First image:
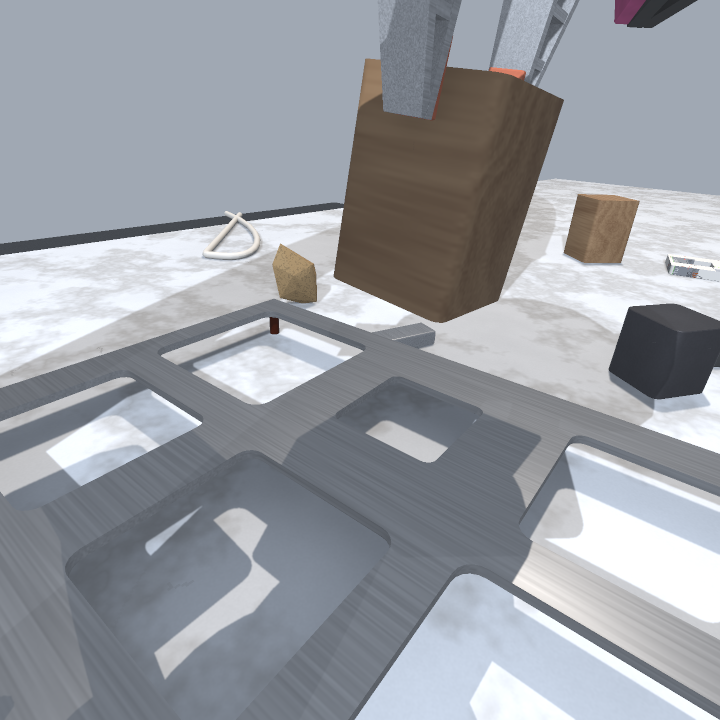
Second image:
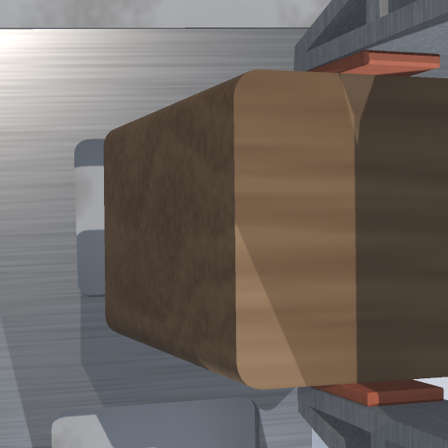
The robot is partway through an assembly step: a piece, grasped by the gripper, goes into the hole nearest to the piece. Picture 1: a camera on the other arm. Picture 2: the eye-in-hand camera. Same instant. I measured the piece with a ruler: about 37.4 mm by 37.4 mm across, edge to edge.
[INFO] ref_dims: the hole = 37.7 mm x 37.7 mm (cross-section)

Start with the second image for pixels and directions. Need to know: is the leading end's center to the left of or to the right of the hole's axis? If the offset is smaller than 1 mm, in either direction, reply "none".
left
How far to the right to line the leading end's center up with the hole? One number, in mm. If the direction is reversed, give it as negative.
2
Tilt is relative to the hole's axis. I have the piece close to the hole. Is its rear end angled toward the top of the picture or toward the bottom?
Top
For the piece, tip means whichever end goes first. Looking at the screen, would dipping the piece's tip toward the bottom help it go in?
No
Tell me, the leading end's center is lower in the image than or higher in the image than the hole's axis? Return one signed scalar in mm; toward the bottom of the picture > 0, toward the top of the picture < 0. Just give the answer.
0
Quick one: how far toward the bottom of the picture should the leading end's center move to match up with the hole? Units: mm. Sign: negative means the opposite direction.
0
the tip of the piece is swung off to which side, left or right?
left
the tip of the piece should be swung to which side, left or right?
right
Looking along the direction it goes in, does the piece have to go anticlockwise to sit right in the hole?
Yes
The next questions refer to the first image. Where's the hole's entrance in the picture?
(410, 413)
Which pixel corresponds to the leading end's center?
(417, 287)
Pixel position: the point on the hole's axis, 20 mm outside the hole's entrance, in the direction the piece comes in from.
(415, 360)
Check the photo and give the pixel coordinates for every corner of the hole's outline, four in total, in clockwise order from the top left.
(330, 416), (395, 374), (486, 410), (430, 465)
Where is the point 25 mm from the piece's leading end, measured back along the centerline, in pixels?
(438, 200)
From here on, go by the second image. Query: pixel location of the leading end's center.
(200, 230)
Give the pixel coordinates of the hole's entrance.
(153, 216)
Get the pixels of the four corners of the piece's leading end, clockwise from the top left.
(103, 127), (289, 132), (291, 326), (105, 334)
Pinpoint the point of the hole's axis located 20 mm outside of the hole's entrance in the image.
(175, 221)
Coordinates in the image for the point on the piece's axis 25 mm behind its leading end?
(264, 229)
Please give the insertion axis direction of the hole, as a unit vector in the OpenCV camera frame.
[-0.16, -0.07, 0.98]
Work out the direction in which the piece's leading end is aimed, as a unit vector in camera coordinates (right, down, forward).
[-0.26, 0.00, 0.97]
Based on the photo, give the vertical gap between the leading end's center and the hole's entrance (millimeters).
43
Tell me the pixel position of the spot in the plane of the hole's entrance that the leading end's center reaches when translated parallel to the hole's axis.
(145, 216)
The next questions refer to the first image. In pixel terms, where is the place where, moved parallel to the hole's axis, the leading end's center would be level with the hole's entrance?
(405, 411)
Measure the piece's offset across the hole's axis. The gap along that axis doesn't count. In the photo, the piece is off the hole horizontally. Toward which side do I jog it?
The right side
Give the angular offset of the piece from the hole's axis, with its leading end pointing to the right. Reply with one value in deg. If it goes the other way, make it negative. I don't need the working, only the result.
-7
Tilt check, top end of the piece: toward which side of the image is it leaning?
Right
